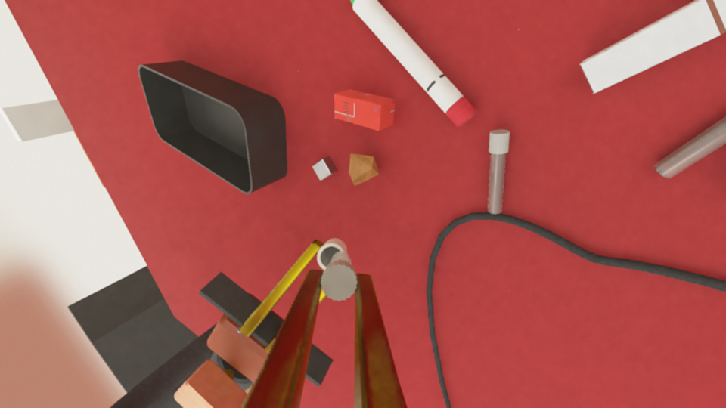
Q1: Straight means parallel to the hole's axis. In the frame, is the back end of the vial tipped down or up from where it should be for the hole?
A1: up
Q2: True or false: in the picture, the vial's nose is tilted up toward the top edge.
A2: False
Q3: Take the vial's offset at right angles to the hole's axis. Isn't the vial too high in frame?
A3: No
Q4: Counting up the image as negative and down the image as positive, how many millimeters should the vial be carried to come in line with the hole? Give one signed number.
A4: -1.5 mm
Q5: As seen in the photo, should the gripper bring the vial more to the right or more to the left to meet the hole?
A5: It should bring it more to the left.
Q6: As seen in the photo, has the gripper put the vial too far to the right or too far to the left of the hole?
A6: It has put it too far to the right.
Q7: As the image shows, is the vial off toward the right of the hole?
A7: Yes
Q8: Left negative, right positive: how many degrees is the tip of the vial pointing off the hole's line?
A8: -2°
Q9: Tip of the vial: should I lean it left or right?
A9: Right.
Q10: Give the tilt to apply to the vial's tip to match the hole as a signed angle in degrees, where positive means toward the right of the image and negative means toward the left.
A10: +2°
